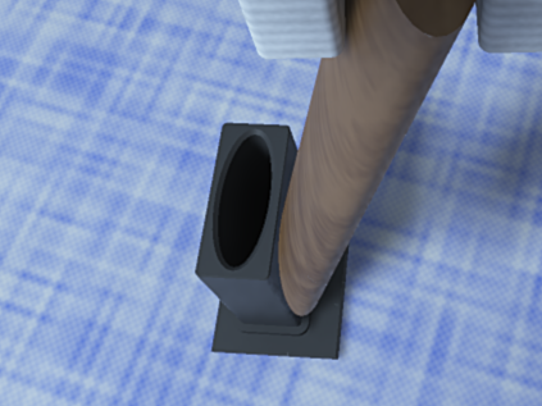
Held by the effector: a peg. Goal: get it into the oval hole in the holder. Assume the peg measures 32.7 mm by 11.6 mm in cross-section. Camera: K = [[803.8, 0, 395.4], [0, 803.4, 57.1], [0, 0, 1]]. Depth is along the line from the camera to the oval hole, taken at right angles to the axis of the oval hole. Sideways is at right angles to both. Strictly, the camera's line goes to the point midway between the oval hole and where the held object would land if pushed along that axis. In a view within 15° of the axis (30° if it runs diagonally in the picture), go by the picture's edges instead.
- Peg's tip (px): (305, 240)
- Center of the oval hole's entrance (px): (244, 196)
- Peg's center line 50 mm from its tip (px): (334, 159)
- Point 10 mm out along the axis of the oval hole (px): (235, 181)
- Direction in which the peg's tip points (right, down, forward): [-0.20, 0.48, 0.86]
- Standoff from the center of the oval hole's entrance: 3.0 mm
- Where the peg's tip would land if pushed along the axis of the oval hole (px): (306, 244)
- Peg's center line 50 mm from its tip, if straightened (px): (265, 153)
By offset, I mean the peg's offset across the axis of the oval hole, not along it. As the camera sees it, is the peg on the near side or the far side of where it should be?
the near side
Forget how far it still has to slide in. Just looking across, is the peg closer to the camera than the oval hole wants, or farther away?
closer
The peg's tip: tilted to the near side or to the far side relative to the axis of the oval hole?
Far side
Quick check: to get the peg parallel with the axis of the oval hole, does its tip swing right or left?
Right
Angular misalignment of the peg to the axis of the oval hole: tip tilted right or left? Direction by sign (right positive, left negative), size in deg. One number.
-11
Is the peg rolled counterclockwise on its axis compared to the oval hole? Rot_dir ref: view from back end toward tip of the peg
Yes
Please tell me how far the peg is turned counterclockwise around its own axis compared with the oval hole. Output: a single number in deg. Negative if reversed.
4
